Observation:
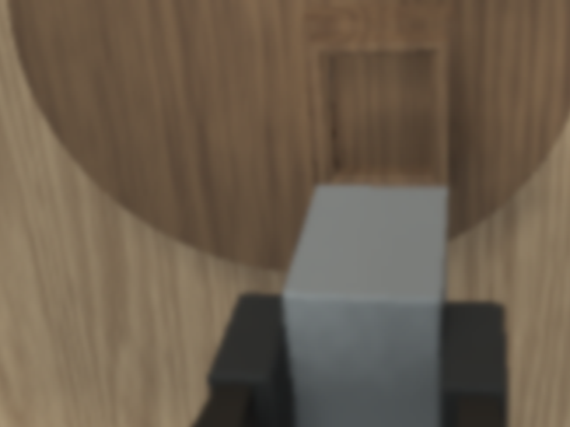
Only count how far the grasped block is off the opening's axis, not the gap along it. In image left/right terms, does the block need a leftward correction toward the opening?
Yes
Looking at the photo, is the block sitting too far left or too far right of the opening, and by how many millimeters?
Too far right, 3 mm
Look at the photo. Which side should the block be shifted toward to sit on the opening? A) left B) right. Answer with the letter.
A
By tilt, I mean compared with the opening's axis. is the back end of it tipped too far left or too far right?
left
